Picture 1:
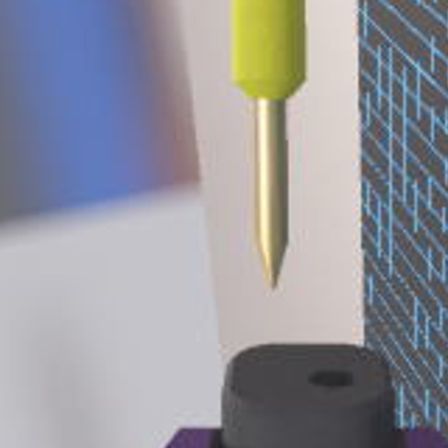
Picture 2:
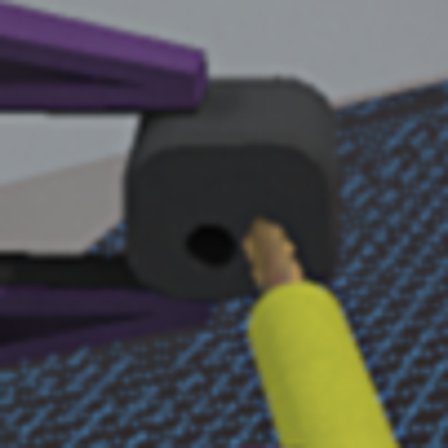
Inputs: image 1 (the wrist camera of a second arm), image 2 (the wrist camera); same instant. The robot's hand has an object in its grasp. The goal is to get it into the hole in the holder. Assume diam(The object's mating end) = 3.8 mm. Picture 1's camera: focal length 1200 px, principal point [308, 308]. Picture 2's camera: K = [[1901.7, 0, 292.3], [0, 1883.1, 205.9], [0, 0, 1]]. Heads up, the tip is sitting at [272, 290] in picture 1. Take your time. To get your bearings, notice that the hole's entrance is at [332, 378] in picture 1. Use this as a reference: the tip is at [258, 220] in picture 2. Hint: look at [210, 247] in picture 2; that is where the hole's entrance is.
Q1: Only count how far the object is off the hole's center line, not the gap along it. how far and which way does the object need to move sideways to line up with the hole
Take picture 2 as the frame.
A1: 4.3 mm left
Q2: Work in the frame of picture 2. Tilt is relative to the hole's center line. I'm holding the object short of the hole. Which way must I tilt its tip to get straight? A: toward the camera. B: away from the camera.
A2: A
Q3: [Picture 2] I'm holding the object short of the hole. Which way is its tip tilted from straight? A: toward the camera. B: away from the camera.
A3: B
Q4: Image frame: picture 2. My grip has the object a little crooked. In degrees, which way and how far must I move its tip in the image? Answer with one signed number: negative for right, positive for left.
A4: -10°
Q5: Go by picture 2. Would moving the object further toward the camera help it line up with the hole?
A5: No
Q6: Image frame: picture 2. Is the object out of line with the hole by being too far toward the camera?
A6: Yes
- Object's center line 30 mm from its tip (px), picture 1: [268, 18]
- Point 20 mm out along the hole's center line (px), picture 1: [334, 201]
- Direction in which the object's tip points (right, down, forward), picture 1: [0.01, 0.99, 0.12]
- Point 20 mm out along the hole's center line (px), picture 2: [196, 338]
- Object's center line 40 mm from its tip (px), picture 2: [329, 422]
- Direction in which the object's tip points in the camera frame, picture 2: [-0.15, -0.38, 0.91]
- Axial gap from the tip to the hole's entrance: 8.6 mm
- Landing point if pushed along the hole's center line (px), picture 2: [261, 185]
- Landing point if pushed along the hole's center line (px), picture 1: [273, 361]
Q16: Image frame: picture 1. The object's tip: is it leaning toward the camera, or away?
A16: toward
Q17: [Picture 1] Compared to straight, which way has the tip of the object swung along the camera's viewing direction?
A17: Toward the camera
